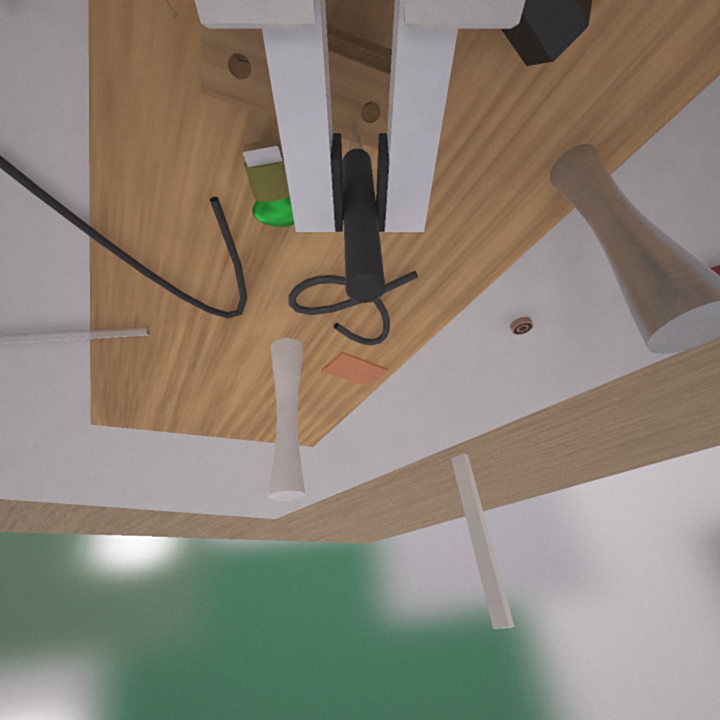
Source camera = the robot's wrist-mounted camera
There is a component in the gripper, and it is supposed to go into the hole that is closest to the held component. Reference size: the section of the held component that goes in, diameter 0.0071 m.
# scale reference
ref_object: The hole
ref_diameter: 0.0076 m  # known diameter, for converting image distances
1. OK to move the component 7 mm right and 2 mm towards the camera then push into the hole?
No. Swing the component's rear end 3 degrees right and 3 degrees away from the camera, pivoting on its tip. Then make that move, and push it straight in.
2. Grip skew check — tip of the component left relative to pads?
yes
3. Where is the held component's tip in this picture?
(354, 125)
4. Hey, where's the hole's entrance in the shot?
(370, 112)
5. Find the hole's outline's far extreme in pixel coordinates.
(373, 122)
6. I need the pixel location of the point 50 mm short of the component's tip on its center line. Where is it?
(359, 197)
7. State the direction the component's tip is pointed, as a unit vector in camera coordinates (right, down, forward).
[-0.04, -0.81, 0.58]
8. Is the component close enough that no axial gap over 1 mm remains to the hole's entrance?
yes
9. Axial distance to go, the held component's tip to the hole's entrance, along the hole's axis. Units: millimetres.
0 mm
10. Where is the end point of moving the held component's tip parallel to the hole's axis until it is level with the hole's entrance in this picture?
(354, 125)
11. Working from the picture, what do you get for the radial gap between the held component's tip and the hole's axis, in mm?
8 mm
